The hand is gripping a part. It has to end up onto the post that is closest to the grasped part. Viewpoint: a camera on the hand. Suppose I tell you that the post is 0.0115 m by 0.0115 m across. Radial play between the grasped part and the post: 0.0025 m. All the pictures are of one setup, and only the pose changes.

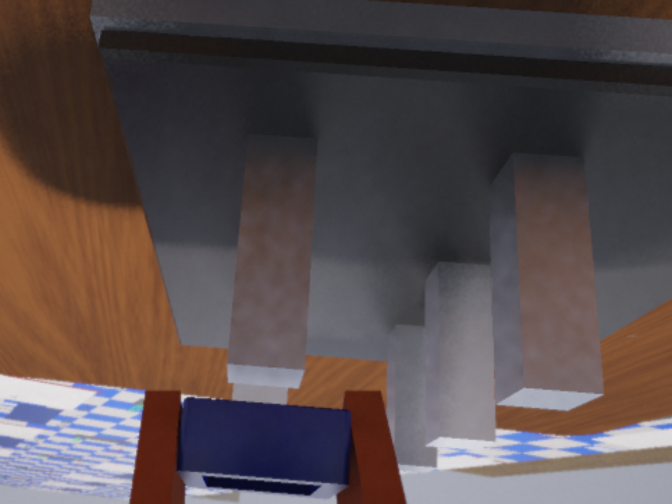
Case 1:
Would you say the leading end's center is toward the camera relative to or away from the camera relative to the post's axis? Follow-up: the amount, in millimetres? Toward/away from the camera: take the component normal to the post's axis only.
0.6 mm toward
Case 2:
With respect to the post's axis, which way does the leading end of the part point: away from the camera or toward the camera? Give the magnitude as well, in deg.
0°
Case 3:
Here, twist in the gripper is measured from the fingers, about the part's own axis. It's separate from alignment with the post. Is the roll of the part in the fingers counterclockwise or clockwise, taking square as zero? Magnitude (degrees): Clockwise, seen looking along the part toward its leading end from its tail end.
0°
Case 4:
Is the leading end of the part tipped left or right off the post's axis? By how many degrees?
0°
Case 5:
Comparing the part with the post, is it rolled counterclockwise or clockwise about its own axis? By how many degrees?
0°

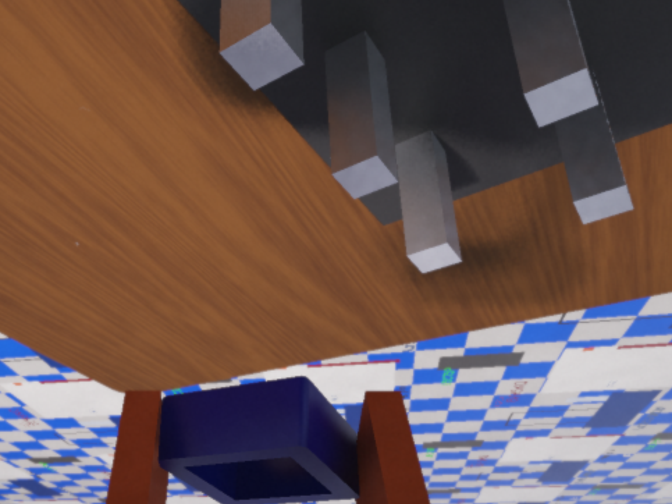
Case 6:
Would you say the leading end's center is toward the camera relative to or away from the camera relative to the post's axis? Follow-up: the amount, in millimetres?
4.9 mm away
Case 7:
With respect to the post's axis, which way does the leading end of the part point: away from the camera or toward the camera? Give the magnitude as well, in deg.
4° away
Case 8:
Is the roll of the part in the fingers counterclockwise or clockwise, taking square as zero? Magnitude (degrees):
27° counterclockwise
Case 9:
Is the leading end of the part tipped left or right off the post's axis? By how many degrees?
3° right
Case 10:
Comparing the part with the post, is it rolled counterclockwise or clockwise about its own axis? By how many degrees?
9° clockwise

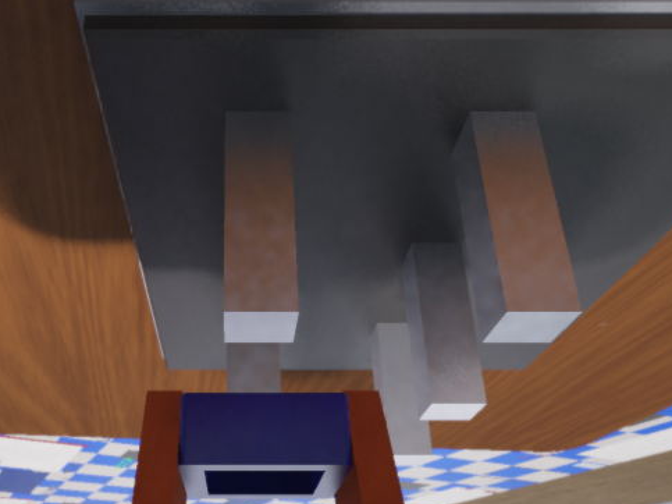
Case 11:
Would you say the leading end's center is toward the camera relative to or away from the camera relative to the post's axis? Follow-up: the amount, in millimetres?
0.0 mm
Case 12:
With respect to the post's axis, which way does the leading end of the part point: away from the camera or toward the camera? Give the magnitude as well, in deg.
0°
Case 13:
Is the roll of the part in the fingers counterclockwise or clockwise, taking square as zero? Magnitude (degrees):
0°
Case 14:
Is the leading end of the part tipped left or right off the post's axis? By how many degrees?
0°
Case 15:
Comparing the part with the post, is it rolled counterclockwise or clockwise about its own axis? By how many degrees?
0°

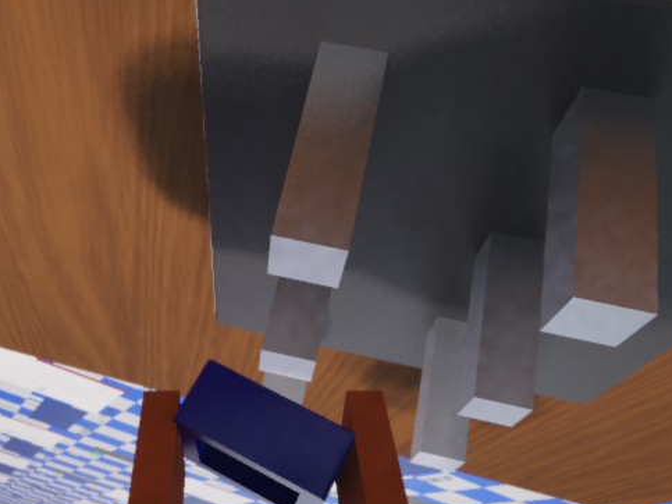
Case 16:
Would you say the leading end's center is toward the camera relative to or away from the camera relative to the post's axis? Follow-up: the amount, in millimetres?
8.6 mm away
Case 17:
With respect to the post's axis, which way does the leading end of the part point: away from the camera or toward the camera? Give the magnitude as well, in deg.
1° toward
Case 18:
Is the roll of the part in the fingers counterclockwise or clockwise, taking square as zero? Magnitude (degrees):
0°
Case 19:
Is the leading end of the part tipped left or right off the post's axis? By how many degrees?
15° right
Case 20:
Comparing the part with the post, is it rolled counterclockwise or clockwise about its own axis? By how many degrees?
0°

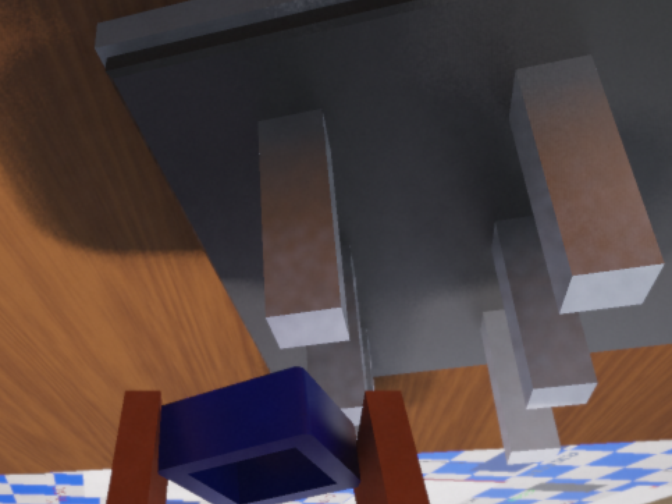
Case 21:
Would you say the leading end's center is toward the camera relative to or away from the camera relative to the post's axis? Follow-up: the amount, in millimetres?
1.8 mm away
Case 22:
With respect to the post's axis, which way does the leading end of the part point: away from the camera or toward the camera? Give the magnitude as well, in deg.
6° away
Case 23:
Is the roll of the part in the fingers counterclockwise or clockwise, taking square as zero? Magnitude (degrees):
27° counterclockwise
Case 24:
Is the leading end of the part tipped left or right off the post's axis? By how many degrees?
3° left
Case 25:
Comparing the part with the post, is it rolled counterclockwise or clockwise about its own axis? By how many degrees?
12° counterclockwise

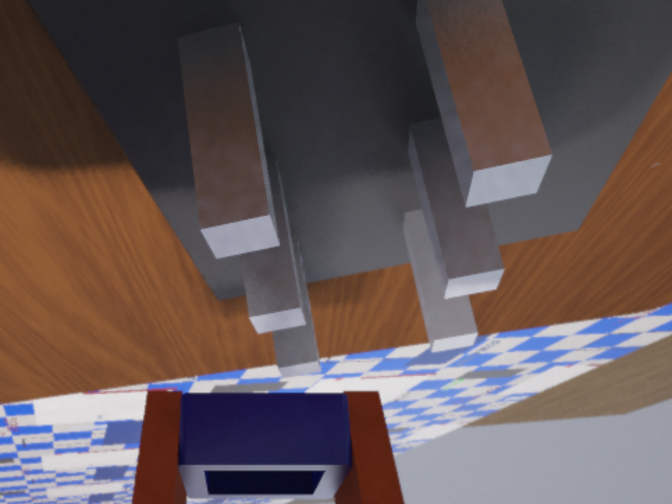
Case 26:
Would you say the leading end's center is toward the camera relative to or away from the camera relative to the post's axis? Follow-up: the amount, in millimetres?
1.5 mm toward
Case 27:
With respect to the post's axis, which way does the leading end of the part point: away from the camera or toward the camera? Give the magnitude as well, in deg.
5° away
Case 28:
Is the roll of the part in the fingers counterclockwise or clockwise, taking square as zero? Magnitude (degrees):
0°
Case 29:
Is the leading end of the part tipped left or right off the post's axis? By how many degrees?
7° right
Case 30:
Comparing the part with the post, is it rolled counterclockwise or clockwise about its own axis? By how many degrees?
12° clockwise

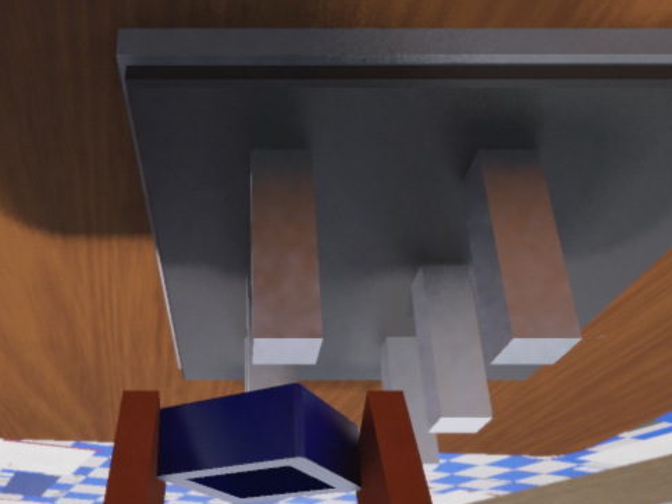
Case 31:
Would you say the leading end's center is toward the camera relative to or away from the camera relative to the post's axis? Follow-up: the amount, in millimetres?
10.8 mm toward
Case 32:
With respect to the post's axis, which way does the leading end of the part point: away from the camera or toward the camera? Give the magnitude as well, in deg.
0°
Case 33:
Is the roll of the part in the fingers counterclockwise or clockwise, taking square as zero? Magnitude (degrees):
30° counterclockwise
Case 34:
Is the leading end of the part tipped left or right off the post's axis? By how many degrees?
0°
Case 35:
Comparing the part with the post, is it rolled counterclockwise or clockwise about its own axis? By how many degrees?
30° counterclockwise

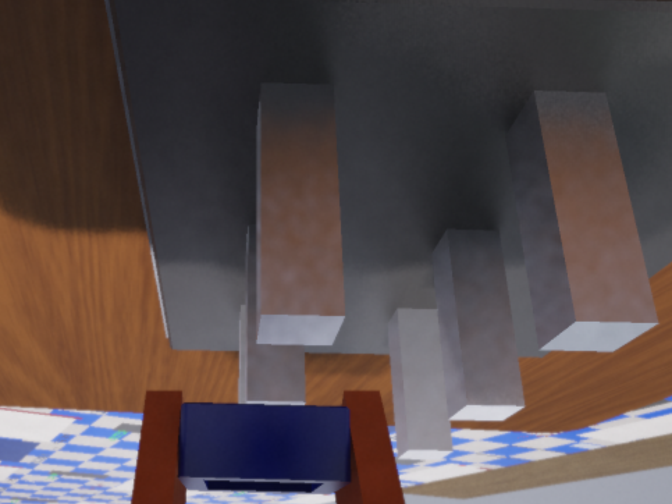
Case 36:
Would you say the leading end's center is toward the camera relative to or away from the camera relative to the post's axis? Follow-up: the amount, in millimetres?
9.0 mm away
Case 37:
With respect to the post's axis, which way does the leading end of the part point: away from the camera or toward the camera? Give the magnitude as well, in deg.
4° toward
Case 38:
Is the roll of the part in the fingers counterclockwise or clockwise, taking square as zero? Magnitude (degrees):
0°
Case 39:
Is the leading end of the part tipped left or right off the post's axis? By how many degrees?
1° right
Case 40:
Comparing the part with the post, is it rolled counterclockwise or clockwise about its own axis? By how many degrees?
2° counterclockwise
